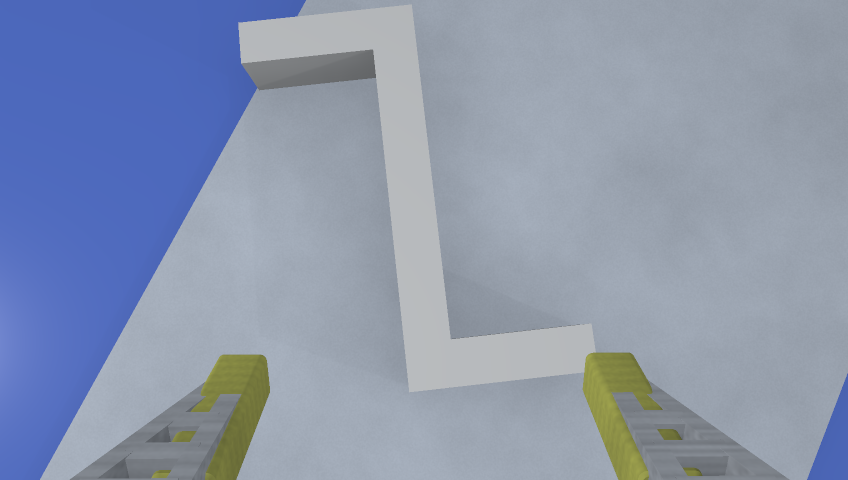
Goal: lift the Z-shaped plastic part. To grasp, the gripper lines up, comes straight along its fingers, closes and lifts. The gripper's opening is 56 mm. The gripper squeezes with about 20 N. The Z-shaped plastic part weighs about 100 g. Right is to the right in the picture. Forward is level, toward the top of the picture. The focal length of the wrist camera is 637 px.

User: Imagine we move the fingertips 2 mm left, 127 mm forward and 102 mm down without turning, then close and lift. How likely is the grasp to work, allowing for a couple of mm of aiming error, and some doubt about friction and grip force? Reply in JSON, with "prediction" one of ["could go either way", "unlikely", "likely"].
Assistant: {"prediction": "unlikely"}

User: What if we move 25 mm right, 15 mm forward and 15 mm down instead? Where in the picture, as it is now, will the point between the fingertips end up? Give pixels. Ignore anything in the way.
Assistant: (546, 292)

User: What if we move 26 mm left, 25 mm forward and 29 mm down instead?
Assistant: (310, 254)
